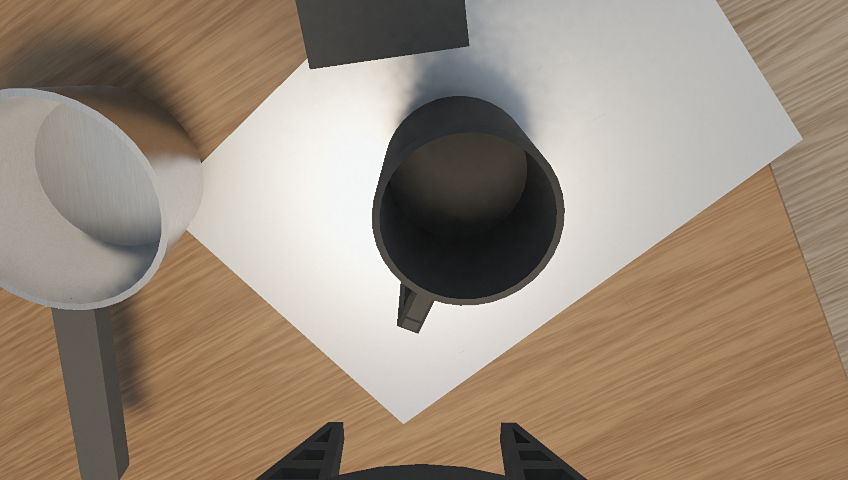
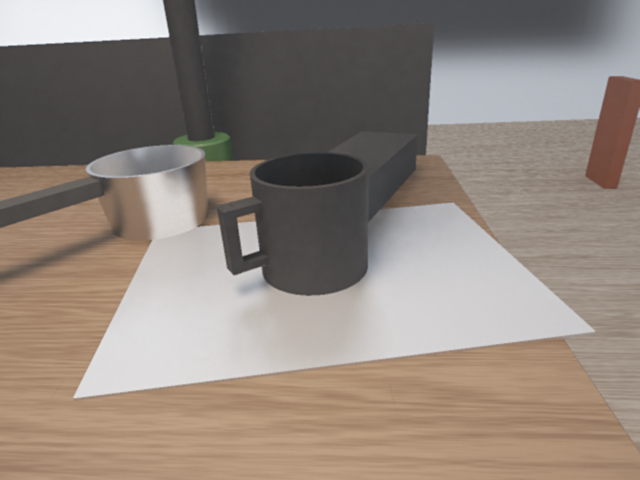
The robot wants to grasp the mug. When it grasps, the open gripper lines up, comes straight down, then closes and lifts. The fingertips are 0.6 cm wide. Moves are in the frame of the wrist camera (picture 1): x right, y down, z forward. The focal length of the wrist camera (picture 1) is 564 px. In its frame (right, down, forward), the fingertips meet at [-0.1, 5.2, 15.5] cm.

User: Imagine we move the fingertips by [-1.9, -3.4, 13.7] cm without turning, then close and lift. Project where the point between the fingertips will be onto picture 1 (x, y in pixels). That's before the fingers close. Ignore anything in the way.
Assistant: [385, 275]

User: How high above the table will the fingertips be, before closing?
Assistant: 5.3 cm

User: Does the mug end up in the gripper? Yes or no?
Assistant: No

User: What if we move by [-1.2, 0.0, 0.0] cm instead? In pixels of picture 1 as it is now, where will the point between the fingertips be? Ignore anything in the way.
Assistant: [380, 431]

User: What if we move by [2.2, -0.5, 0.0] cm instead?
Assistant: [502, 414]
